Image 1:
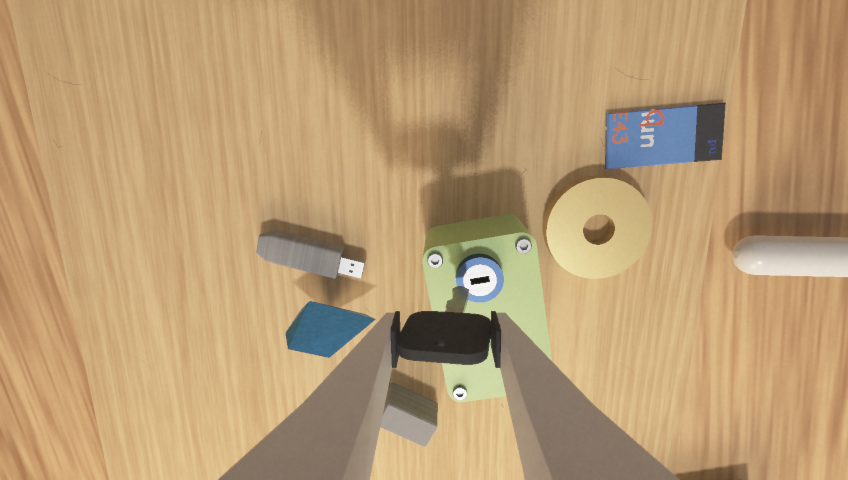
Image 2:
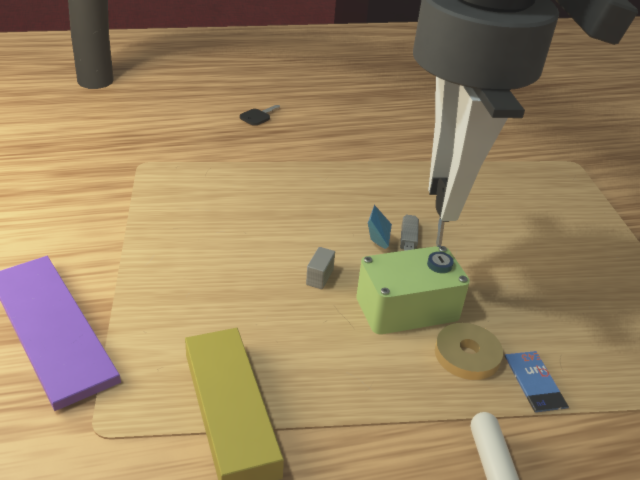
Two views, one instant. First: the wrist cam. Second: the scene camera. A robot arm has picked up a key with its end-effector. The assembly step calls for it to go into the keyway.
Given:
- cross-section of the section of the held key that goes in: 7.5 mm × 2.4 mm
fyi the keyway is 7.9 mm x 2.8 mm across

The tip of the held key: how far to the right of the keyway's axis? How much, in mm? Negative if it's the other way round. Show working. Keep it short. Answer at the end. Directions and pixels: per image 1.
Tip at (460, 289), keyway at (480, 280)
Gap along the axis ≈ 6.5 mm
Pushed straight in, it lands at (459, 283)
Its miss has a component of 20.2 px left
Scale that way ≈ 2.46 px/mm
Offset = 20.2 / 2.46 = 8.2 mm
Answer: -8.2

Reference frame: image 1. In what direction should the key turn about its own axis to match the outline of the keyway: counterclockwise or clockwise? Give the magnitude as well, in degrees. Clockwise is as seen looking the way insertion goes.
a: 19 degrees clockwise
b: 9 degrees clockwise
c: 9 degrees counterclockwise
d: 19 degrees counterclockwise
c

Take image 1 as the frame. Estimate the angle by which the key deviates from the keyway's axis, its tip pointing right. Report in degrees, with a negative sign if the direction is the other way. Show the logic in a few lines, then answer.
Tip at (460, 289)
50 mm back along its center line: (440, 351)
If it were straight, that would be at (467, 349)
The difference has a component of 27.1 px left
At about 3.42 px/mm, that's 27.1 / 3.42 = 7.9 mm
Its back end leans asin(7.9 / 50) = 9° that way, so its tip points right
Answer: 9
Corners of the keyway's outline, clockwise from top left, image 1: (469, 278), (489, 275), (490, 282), (470, 285)
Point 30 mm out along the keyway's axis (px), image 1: (486, 309)
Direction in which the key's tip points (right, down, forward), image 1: [0.19, -0.27, 0.94]
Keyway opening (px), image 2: (441, 259)
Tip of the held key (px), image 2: (438, 246)
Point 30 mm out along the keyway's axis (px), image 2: (448, 228)
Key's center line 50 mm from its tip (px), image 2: (445, 187)
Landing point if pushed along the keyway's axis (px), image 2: (436, 252)

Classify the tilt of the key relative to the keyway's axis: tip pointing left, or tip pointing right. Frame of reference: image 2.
Right

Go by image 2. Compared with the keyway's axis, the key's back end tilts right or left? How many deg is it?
Left, 5 degrees
